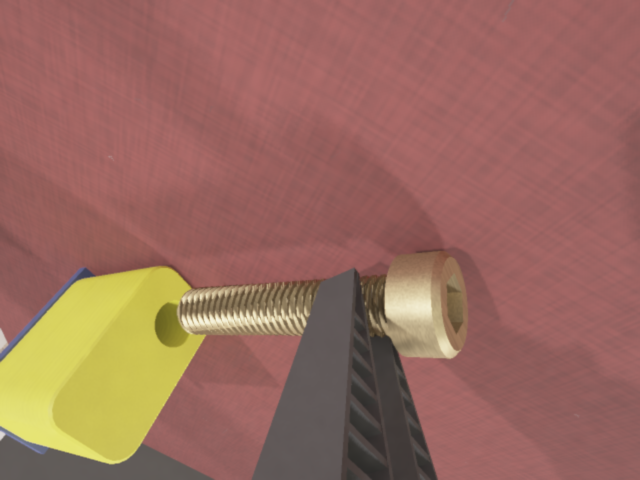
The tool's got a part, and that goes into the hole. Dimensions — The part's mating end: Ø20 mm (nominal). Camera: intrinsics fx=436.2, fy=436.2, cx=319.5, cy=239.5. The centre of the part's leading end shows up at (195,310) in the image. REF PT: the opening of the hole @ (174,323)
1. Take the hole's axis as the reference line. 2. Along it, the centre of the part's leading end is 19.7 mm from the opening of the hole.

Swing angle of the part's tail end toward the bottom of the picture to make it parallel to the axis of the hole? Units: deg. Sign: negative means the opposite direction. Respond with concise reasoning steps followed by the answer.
Leading end at (195,310)
50 mm back along its center line: (290,308)
If it were straight, that would be at (286,304)
The difference has a component of 3.7 px toward the bottom of the picture
At about 2.8 px/mm, that's 3.7 / 2.8 = 1.3 mm
Its tail end leans asin(1.3 / 50) = 1° that way, so its leading end points toward the top of the picture
Answer: -1
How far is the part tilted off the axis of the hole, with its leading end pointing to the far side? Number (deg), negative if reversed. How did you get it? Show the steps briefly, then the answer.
Leading end at (195,310)
50 mm back along its center line: (290,308)
If it were straight, that would be at (286,304)
The difference has a component of 3.3 px to the far side
At about 1.75 px/mm, that's 3.3 / 1.75 = 1.9 mm
Its tail end leans asin(1.9 / 50) = 2° that way, so its leading end points to the near side
Answer: -2
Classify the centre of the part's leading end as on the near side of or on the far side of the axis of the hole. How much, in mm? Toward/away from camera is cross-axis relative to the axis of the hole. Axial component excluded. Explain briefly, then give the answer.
Leading end at (195,310), hole at (174,323)
Gap along the axis ≈ 19.7 mm
Pushed straight in, it lands at (166,312)
Its miss has a component of 8.7 px to the near side
Scale that way ≈ 1.89 px/mm
Offset = 8.7 / 1.89 = 4.6 mm
Answer: 4.6 mm to the near side
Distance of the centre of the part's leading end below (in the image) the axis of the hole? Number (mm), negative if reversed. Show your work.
Leading end at (195,310), hole at (174,323)
Gap along the axis ≈ 19.7 mm
Pushed straight in, it lands at (166,312)
Its miss has a component of 11.5 px toward the top of the picture
Scale that way ≈ 2.25 px/mm
Offset = 11.5 / 2.25 = 5.1 mm
Answer: -5.1
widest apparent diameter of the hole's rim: 47 px
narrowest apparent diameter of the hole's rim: 39 px
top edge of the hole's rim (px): (174,300)
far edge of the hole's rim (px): (193,322)
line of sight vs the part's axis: 41 degrees
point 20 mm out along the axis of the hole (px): (204,322)
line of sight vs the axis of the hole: 37 degrees
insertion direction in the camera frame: [-0.82, 0.14, 0.56]
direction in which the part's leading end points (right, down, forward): [-0.84, 0.11, 0.53]
